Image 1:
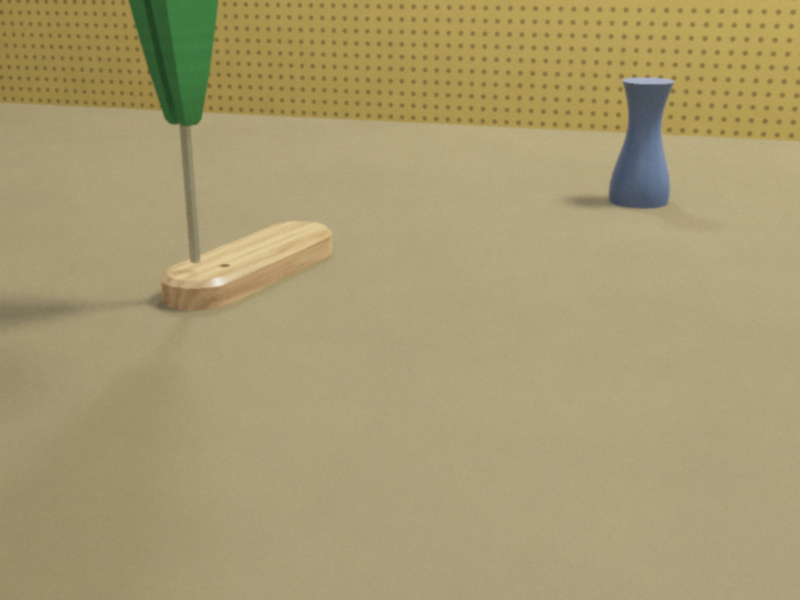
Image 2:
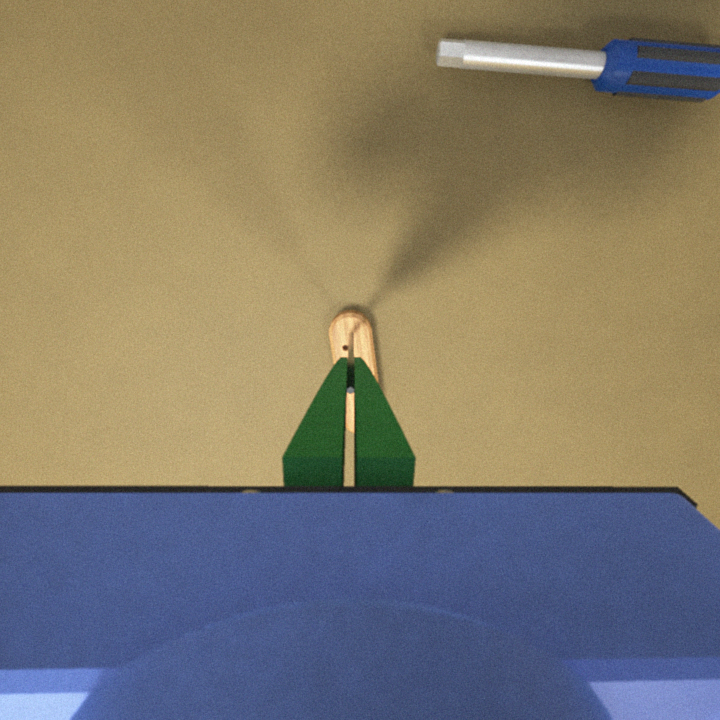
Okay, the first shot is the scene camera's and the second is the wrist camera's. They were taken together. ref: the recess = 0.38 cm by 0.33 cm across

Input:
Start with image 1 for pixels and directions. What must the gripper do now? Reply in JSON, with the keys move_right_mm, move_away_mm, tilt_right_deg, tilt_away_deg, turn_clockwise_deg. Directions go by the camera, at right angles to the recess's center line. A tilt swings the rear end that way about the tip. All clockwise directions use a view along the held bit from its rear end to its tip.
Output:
{"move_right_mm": 8.0, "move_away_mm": 3.2, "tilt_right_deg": 0, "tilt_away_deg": 0, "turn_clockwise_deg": -9}
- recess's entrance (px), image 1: (224, 265)
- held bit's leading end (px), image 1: (195, 262)
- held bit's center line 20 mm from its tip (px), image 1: (190, 192)
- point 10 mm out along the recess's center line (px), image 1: (222, 232)
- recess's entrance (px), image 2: (345, 347)
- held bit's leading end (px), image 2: (351, 334)
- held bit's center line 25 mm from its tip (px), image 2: (351, 351)
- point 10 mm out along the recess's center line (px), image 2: (345, 354)
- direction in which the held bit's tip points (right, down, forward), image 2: [-0.04, -0.35, 0.94]
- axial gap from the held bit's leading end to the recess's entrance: 3 mm
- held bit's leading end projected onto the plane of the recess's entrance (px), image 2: (351, 333)
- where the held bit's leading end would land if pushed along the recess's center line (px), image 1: (195, 270)
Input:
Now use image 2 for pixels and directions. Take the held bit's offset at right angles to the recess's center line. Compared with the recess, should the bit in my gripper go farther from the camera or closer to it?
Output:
It should go farther from the camera.
